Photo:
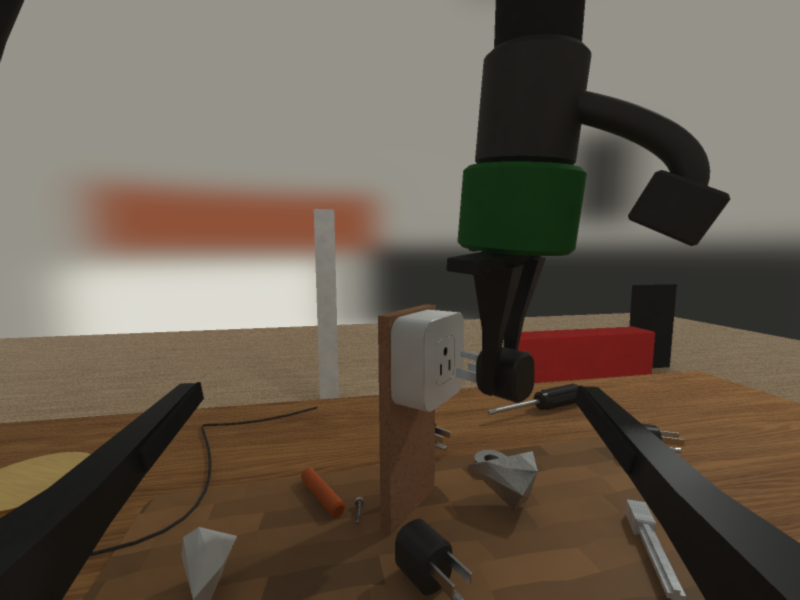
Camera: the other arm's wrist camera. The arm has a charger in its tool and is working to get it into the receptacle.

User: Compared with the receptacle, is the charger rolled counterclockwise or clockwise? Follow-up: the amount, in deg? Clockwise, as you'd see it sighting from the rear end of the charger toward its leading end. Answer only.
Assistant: 4° counterclockwise
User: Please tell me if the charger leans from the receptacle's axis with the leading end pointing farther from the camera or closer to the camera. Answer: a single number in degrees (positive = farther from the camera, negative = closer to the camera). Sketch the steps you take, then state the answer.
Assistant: If it were straight, the charger would be seen about 67° from end-on
It's seen about 54° from end-on
Its rear end leans 67 - 54 = 13° closer to the camera, so its leading end points farther from the camera
Answer: 13
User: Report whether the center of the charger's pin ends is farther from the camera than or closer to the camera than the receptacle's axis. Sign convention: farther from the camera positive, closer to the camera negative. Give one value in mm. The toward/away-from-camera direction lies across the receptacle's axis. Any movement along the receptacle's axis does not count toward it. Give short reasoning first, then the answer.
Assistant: Leading end at (462, 361), receptacle at (445, 359)
Gap along the axis ≈ 11.5 mm
Pushed straight in, it lands at (446, 359)
Its miss has a component of 0.9 px farther from the camera
Scale that way ≈ 0.65 px/mm
Offset = 0.9 / 0.65 = 1.4 mm
Answer: 1.4
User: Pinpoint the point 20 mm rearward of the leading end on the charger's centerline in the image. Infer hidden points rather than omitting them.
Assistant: (487, 368)
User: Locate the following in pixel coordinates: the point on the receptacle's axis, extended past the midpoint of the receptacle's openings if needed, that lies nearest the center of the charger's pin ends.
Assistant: (461, 362)
